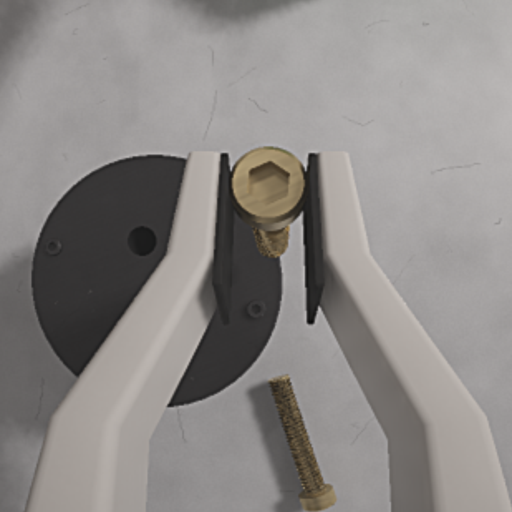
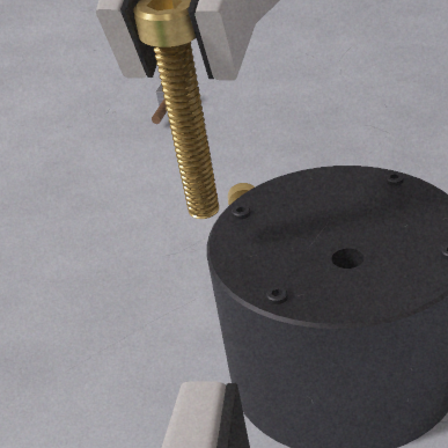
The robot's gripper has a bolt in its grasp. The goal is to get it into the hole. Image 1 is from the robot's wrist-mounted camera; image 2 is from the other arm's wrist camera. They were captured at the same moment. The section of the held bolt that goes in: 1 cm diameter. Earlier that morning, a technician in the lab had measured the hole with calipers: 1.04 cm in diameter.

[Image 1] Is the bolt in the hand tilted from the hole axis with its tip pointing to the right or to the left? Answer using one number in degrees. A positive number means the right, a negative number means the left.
1
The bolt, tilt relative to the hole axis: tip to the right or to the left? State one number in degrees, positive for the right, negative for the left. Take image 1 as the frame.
1
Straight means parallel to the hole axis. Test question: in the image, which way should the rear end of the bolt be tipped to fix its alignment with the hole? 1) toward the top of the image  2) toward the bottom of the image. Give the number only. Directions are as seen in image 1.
2
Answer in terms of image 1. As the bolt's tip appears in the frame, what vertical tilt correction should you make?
Tip tilted up
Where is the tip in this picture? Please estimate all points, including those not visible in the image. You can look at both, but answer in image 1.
[272, 242]
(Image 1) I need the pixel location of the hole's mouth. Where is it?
[142, 241]
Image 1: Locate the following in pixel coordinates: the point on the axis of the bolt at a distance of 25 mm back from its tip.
[271, 226]
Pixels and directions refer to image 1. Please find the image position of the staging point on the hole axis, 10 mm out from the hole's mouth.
[134, 237]
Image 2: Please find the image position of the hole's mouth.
[347, 258]
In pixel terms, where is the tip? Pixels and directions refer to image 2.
[204, 210]
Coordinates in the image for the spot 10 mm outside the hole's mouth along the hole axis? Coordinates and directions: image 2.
[346, 232]
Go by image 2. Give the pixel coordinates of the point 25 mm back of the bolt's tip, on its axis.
[190, 141]
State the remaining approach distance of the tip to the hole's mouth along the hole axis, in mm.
15.5 mm
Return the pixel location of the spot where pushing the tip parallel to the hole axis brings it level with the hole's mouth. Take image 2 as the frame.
[211, 249]
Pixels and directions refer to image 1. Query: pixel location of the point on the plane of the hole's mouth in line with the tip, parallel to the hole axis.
[272, 248]
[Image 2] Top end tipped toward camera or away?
toward
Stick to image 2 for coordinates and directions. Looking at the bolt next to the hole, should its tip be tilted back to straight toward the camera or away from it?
Its tip should be tilted back toward the camera.
